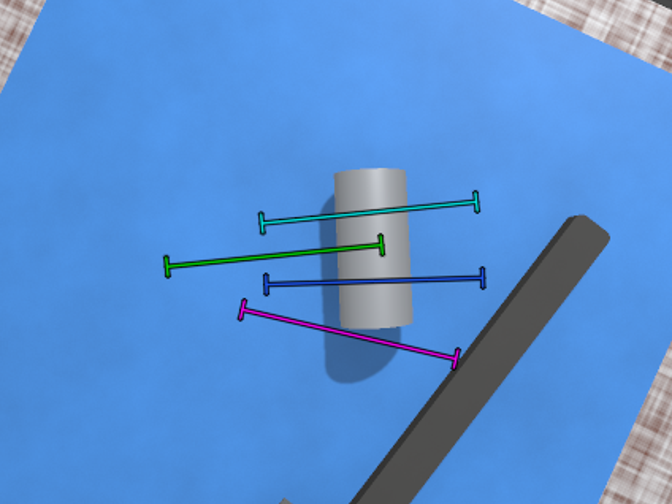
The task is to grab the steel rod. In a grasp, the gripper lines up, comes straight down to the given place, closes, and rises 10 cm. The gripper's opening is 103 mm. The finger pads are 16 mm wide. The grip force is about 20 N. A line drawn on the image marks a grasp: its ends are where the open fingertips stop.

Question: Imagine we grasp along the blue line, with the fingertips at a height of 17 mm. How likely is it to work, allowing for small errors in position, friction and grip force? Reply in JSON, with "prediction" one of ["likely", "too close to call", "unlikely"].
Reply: {"prediction": "likely"}
